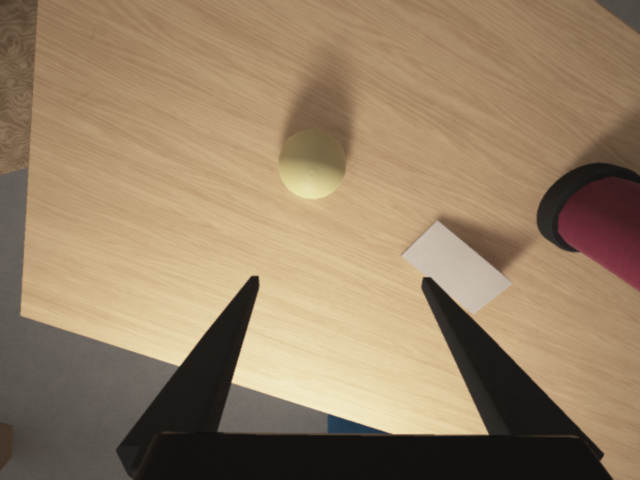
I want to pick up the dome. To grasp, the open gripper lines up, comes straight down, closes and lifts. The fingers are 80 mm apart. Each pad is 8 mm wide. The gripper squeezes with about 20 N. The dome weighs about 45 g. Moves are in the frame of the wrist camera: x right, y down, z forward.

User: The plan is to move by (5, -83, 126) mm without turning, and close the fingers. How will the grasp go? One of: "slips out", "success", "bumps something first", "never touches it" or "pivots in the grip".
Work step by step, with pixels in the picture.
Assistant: Open fingertips: (292, 170) and (380, 171)
Their height above the table: 23 mm
Way in: a finger hits the dome at (291, 174).
Answer: bumps something first
